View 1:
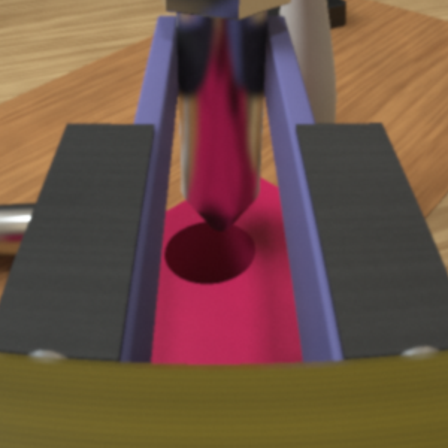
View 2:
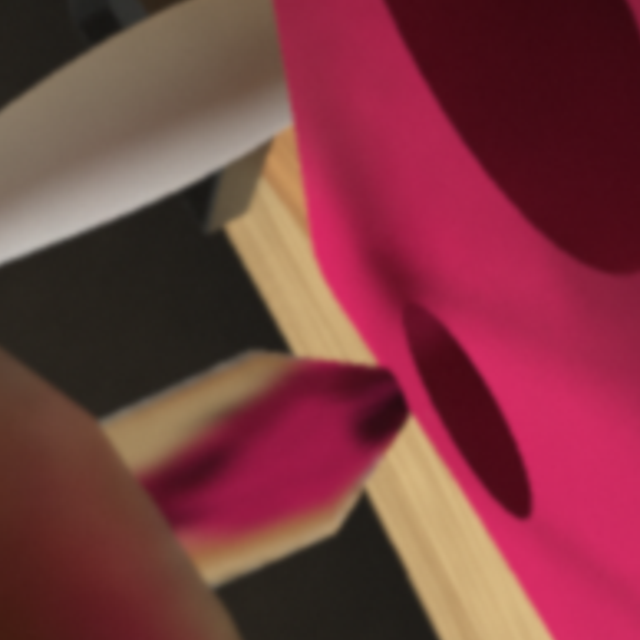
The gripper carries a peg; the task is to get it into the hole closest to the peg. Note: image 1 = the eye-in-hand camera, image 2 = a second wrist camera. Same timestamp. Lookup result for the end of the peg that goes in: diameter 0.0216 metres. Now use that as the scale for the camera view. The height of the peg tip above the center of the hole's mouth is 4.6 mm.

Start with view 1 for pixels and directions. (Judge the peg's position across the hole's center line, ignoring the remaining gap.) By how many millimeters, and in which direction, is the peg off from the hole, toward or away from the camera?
6 mm away from the camera
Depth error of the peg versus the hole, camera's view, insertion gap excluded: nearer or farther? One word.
farther
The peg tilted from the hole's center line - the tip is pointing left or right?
Left
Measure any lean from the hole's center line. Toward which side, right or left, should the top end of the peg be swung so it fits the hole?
left
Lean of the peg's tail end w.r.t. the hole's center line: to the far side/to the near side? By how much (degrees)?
Far side, 2°
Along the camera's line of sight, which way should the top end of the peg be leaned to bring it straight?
Toward the camera
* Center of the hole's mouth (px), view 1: [209, 251]
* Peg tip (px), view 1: [220, 224]
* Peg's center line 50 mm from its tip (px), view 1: [221, 67]
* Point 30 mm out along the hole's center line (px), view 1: [201, 167]
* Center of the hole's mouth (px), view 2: [466, 412]
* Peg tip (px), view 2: [397, 392]
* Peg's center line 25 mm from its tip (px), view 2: [191, 488]
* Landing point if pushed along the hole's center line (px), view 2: [433, 372]
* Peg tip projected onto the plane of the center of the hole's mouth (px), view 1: [221, 235]
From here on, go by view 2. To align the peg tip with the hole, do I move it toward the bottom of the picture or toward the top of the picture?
Down
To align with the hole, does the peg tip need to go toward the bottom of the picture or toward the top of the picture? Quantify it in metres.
Down, 0.005 m
